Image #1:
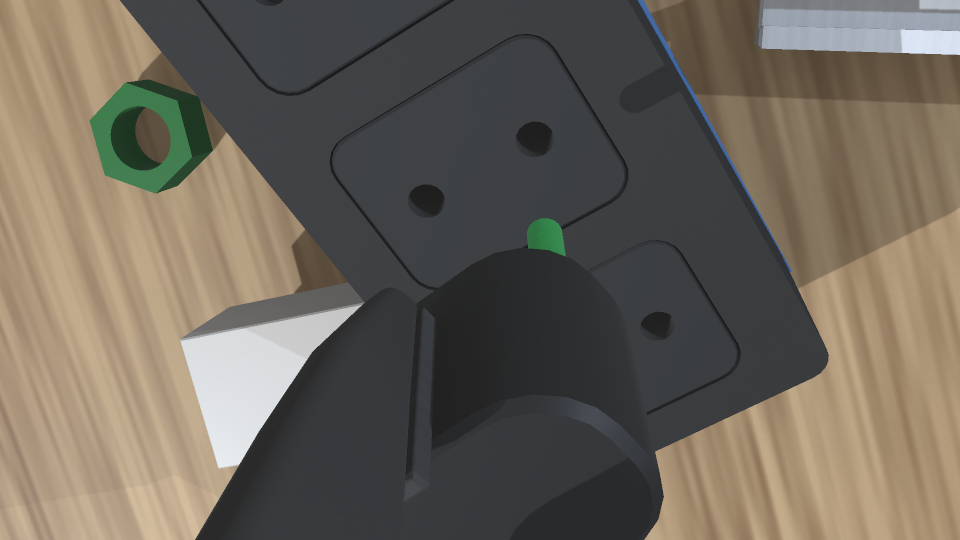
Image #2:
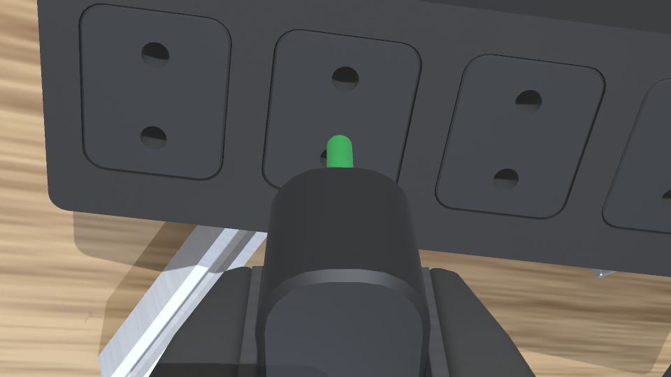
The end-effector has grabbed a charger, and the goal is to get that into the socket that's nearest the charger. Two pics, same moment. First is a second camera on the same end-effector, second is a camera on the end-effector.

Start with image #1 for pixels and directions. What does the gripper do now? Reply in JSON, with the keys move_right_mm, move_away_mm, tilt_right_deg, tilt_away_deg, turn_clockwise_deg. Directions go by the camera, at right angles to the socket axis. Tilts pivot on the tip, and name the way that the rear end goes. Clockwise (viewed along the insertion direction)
{"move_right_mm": -0.3, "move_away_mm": -0.3, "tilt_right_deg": 0, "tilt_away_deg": 0, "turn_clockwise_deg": 7}
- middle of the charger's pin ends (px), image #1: (484, 273)
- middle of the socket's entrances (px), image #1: (479, 170)
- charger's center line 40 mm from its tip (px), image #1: (489, 490)
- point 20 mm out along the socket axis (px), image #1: (481, 236)
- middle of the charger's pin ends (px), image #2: (338, 191)
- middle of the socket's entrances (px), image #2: (338, 120)
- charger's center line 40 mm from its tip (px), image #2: (342, 342)
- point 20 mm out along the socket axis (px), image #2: (340, 166)
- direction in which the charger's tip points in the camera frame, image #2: [-0.01, -0.51, 0.86]
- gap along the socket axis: 29.1 mm
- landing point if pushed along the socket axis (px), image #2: (336, 120)
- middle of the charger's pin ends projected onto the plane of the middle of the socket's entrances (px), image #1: (482, 172)
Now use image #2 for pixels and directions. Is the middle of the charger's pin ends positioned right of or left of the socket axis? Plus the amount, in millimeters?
left, 0.4 mm
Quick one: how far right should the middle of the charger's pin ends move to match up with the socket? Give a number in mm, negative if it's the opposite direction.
0.4
